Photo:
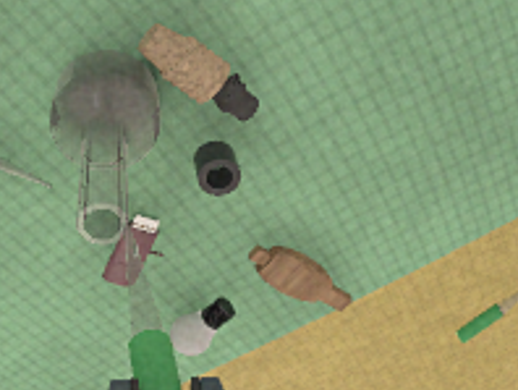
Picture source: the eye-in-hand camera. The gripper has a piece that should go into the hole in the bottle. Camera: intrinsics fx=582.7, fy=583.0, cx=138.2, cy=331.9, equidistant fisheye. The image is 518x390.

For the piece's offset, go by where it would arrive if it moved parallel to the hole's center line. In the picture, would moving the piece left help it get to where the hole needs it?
Yes
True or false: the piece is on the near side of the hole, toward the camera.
True
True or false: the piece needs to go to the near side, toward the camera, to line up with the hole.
False
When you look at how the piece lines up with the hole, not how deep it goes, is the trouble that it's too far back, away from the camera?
No
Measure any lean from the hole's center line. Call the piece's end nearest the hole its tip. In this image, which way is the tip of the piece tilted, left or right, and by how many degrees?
Left, 6 degrees
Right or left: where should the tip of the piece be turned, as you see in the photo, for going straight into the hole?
right
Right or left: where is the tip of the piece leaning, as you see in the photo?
left
